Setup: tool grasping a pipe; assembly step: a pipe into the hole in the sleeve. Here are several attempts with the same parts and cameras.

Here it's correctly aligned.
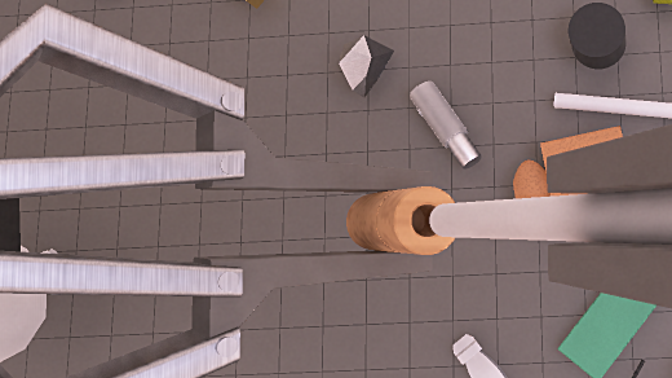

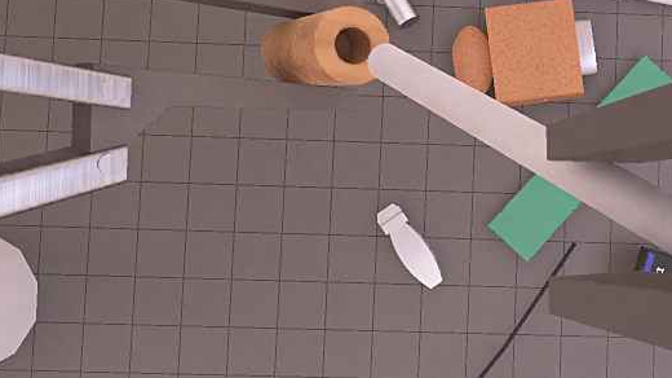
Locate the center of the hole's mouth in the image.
[354, 45]

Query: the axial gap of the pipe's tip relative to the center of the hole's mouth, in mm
8

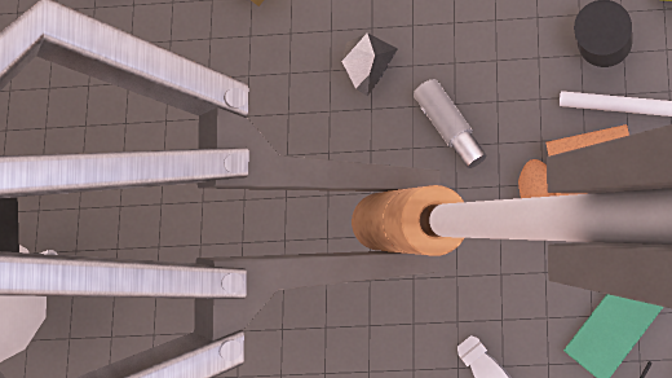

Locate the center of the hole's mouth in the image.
[436, 220]

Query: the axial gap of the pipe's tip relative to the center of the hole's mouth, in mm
6

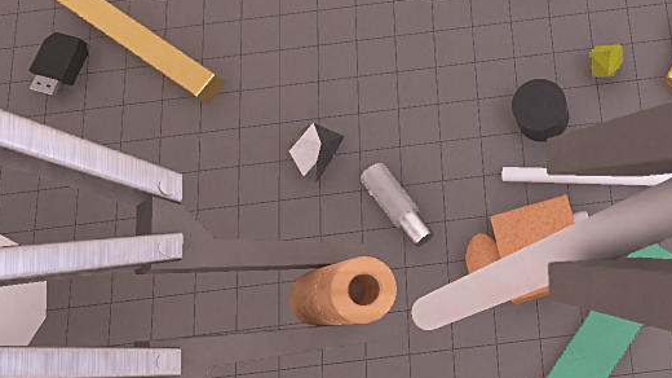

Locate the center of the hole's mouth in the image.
[364, 289]

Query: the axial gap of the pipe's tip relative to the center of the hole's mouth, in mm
30

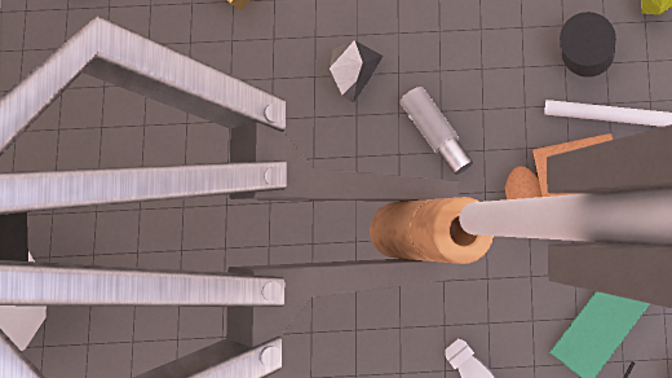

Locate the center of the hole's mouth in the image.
[465, 230]

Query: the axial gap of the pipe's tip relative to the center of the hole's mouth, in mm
12

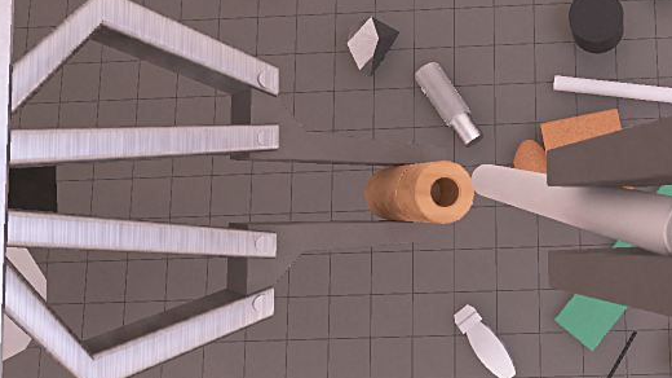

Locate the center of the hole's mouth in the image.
[445, 192]

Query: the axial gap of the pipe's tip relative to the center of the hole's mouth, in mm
26
